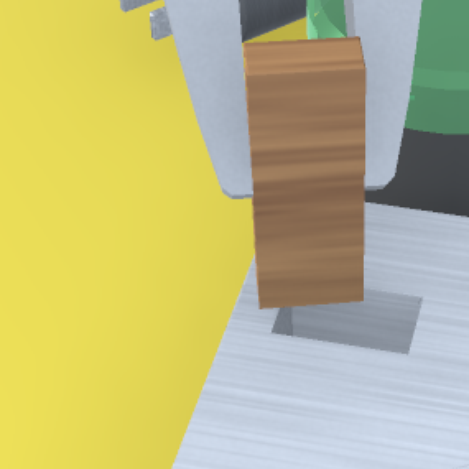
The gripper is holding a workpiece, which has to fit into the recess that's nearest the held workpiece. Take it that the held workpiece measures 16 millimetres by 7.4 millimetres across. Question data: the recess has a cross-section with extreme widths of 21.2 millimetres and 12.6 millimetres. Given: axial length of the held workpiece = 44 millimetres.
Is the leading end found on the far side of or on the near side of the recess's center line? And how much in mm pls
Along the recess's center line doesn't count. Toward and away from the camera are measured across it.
far side, 4.4 mm
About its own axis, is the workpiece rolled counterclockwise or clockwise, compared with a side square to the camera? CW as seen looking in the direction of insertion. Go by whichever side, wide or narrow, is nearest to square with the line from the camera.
counterclockwise
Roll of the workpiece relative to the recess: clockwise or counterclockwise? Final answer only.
counterclockwise
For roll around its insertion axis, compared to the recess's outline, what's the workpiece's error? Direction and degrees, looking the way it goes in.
Counterclockwise 19°
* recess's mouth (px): (348, 314)
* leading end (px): (309, 289)
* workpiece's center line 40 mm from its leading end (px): (304, 78)
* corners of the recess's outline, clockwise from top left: (290, 277), (423, 297), (408, 354), (270, 332)
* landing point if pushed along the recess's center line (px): (309, 295)
